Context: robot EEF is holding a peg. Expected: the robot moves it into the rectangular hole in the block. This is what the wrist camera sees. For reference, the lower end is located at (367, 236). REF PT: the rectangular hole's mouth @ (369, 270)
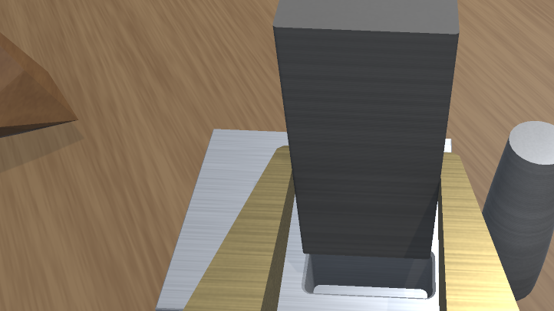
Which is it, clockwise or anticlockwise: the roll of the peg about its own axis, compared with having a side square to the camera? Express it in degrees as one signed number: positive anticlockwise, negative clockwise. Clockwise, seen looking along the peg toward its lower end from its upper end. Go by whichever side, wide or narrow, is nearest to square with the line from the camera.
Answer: -3
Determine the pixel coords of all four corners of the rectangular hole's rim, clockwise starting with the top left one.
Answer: (309, 246), (432, 251), (432, 297), (303, 291)
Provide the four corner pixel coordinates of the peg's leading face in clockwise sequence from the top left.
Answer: (308, 215), (430, 220), (430, 259), (302, 253)
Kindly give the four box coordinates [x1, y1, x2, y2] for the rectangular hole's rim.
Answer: [303, 246, 432, 297]
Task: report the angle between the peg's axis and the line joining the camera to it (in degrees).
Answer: 36
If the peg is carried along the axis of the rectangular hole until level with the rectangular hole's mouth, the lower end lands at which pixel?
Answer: (367, 268)
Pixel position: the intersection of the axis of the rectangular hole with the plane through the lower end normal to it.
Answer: (369, 238)
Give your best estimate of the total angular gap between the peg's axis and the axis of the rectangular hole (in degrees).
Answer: 0
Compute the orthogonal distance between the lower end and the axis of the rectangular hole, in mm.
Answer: 1
